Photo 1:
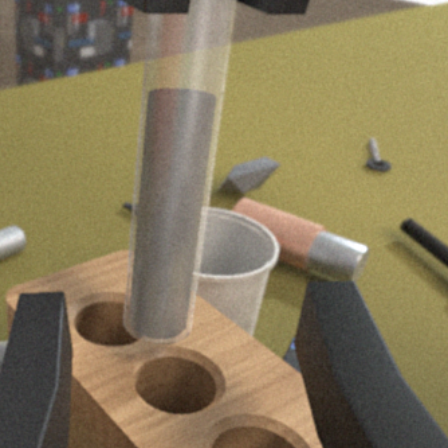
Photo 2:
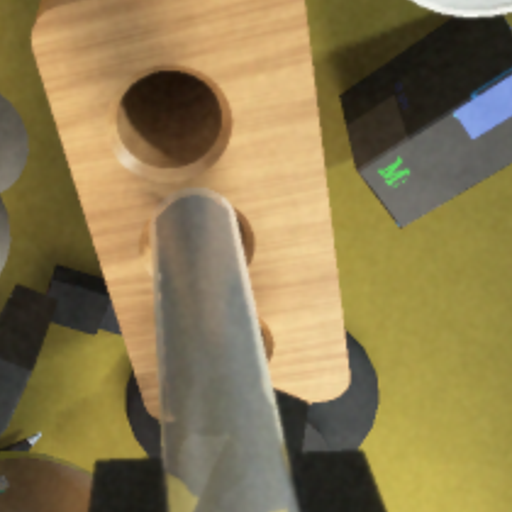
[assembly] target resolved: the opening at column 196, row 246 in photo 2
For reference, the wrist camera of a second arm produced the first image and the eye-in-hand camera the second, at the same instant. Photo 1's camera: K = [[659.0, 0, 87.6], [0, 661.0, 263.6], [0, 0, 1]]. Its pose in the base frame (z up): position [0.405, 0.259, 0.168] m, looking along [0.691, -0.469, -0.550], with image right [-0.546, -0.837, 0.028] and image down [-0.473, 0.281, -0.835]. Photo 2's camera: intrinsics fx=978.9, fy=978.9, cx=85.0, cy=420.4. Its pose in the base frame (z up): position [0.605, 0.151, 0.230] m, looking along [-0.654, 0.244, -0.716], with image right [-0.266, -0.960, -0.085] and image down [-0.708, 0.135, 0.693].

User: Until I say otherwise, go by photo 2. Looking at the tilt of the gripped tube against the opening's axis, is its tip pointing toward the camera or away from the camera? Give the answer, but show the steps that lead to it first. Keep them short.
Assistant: Tip at (192, 225)
50 mm back along its center line: (212, 371)
If it were straight, that would be at (190, 398)
The difference has a component of 25.8 px toward the camera
At about 4.75 px/mm, that's 25.8 / 4.75 = 5.4 mm
Its back end leans asin(5.4 / 50) = 6° that way, so its tip points away from the camera
Final answer: Away
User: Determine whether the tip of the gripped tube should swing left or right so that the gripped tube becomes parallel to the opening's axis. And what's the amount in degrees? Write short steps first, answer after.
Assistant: Tip at (192, 225)
50 mm back along its center line: (212, 371)
If it were straight, that would be at (190, 398)
The difference has a component of 20.9 px right
At about 6.42 px/mm, that's 20.9 / 6.42 = 3.3 mm
Its back end leans asin(3.3 / 50) = 4° that way, so its tip points left
Final answer: Right, 4°
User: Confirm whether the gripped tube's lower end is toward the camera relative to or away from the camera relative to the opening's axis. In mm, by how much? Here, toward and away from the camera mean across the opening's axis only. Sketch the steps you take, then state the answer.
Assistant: Photo 2: tip at (192, 225), opening at (196, 246)
Photo 1: tip at (156, 327), opening at (175, 378)
Let g be the gap along the axis, d the offset away from photo 2's camera, and s the offset to the right in photo 2
s ≈ -0.8 mm
In photo 2 it looks -4.1 mm out along the axis: 0.56 g + 0.83 d = -4.1
In photo 1 it looks 11.5 mm out along the axis: 0.74 g - 0.56 d + 0.37 s = 11.5
Solving: g = 8.1 mm, d = -10.4 mm
Final answer: Toward, 10.4 mm
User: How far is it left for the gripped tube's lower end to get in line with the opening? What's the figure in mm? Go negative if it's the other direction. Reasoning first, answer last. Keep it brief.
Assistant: Tip at (192, 225), opening at (196, 246)
Gap along the axis ≈ 8.0 mm
Pushed straight in, it lands at (193, 203)
Its miss has a component of 3.9 px left
Scale that way ≈ 4.91 px/mm
Offset = 3.9 / 4.91 = 0.8 mm
Final answer: -0.8
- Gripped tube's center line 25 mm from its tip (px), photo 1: (166, 235)
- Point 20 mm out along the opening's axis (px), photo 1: (184, 312)
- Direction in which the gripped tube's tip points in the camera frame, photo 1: [-0.05, 0.90, 0.44]
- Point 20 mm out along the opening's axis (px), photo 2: (196, 305)
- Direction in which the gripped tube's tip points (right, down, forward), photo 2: [0.03, -0.61, 0.79]
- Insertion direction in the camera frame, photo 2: [0.08, -0.69, 0.72]
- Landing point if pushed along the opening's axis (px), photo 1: (154, 352)
